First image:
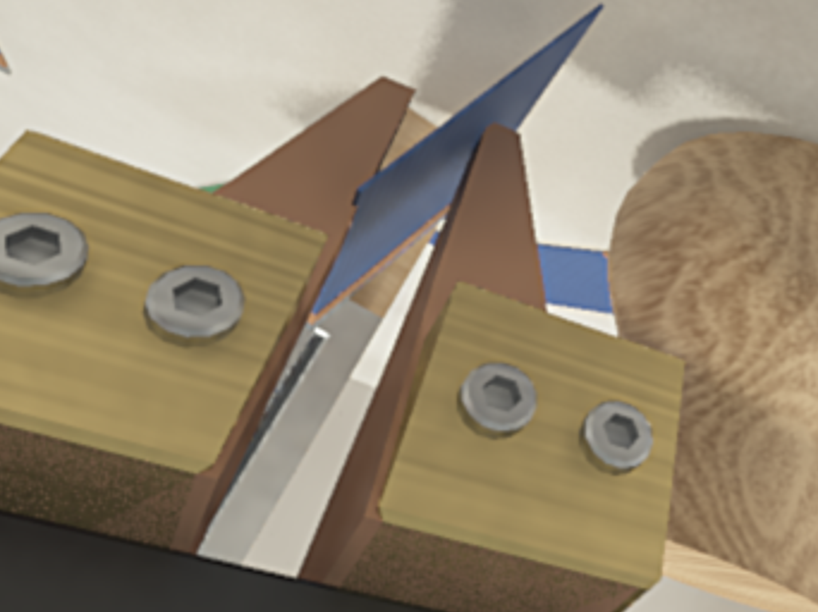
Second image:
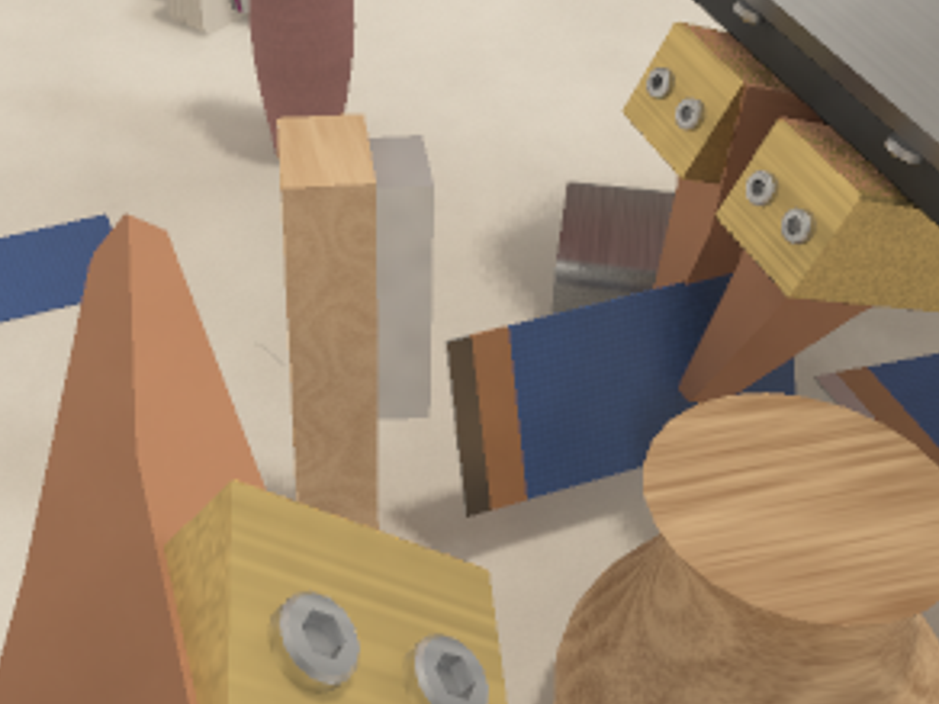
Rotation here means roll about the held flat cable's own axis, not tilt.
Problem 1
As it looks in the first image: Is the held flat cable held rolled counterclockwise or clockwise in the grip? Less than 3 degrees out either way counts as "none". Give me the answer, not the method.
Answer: clockwise
